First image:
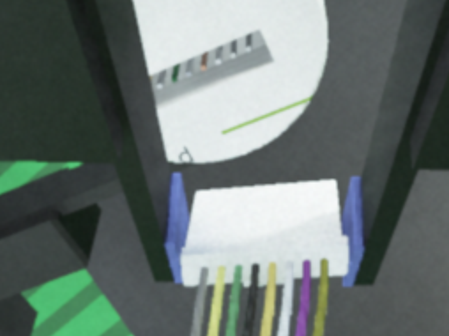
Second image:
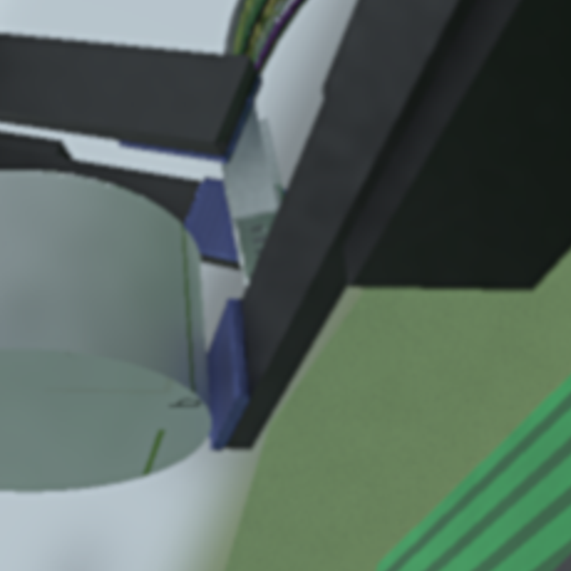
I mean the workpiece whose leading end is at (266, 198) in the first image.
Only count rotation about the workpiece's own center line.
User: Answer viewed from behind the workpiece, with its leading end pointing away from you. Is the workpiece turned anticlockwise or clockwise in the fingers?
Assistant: Anticlockwise

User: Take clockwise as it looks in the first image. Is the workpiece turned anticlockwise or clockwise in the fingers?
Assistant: Anticlockwise

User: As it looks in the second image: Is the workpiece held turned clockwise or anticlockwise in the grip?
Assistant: Clockwise
